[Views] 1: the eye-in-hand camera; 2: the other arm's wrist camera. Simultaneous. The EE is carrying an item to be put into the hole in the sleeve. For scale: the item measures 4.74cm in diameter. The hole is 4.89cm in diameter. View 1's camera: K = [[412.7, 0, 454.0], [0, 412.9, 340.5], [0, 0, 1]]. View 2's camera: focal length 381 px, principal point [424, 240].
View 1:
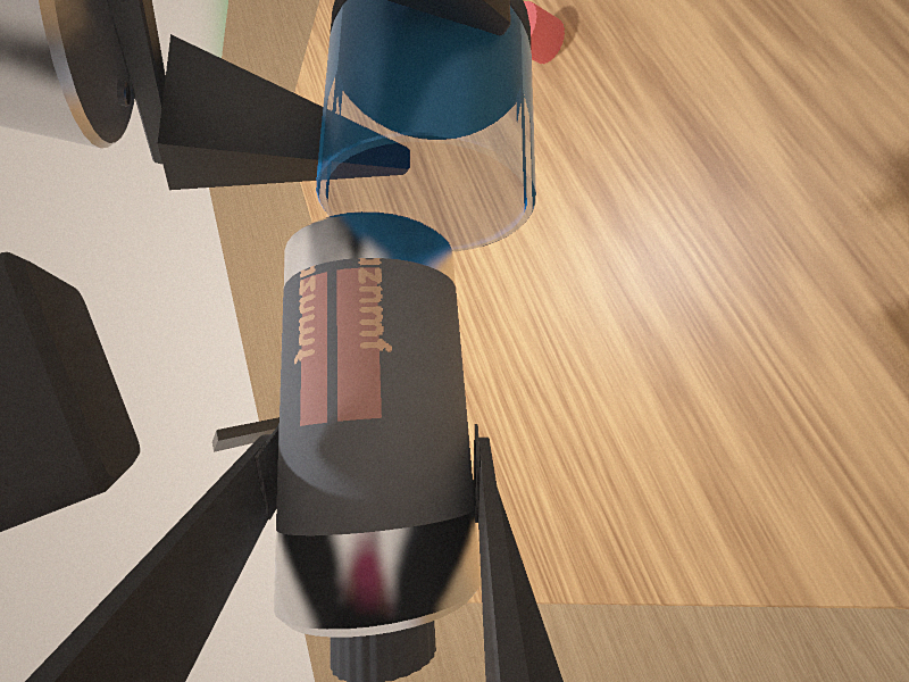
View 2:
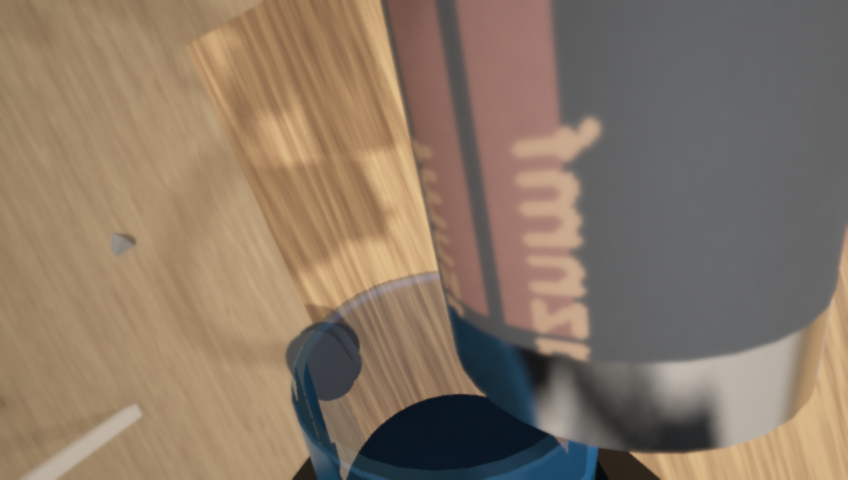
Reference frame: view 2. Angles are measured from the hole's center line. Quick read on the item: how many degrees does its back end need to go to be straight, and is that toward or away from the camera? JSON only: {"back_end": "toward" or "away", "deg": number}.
{"back_end": "toward", "deg": 2}
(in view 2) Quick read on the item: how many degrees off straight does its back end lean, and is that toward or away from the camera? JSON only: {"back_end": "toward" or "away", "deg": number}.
{"back_end": "away", "deg": 2}
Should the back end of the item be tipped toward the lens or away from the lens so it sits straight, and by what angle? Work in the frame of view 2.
Toward the lens, 2°
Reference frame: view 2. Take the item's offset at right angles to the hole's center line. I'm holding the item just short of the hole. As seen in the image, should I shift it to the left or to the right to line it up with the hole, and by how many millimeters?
To the left, 26 mm
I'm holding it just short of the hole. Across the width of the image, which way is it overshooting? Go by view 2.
To the right.
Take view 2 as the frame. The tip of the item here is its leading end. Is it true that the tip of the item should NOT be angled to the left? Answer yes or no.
no
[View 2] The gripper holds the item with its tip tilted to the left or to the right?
The tip is tilted to the right.
